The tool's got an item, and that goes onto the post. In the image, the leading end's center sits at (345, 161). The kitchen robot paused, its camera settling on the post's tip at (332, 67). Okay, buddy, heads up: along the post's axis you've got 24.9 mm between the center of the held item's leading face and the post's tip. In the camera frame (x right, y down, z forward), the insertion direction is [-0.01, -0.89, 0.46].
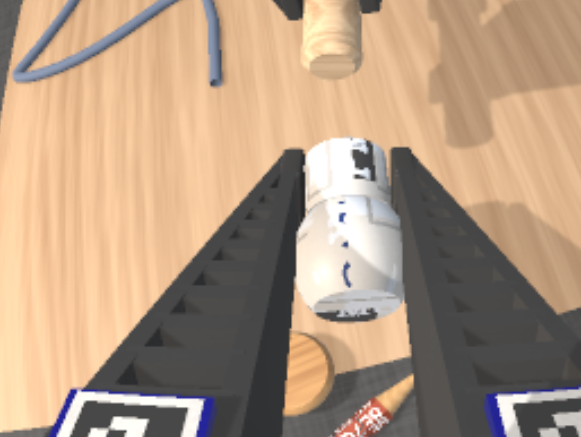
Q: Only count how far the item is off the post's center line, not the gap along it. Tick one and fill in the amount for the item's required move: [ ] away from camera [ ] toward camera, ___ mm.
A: Toward camera, 5.5 mm
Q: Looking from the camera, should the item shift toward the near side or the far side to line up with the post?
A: Near side
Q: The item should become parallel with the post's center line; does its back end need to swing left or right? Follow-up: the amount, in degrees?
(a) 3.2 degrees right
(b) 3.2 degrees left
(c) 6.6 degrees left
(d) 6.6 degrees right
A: b
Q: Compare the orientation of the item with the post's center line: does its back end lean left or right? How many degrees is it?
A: 3.2 degrees right
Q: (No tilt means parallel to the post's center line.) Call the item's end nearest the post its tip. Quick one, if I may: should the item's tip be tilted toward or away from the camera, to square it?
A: Toward
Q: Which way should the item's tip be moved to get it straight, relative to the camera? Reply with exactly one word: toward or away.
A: toward
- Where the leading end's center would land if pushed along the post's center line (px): (344, 79)
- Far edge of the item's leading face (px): (345, 183)
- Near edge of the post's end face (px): (331, 53)
